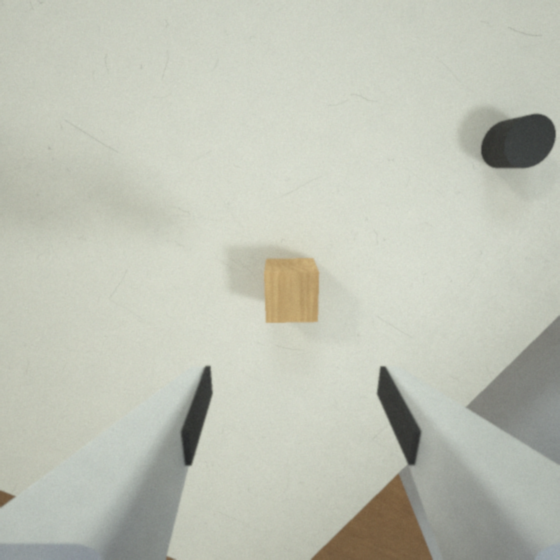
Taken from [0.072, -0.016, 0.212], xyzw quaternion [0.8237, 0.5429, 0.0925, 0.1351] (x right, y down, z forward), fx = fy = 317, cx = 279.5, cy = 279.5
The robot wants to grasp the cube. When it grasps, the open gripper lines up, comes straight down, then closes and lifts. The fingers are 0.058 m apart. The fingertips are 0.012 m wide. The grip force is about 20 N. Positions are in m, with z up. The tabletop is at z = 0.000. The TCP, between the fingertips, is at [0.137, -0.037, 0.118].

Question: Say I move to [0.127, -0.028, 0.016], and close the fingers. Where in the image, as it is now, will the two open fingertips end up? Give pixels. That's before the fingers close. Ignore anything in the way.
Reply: [250, 263] and [340, 263]

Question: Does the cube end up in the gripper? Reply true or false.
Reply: true

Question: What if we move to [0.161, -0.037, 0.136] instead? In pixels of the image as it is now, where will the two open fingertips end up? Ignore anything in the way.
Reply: [235, 472] and [417, 472]

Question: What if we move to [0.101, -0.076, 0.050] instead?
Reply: [141, 272] and [250, 272]
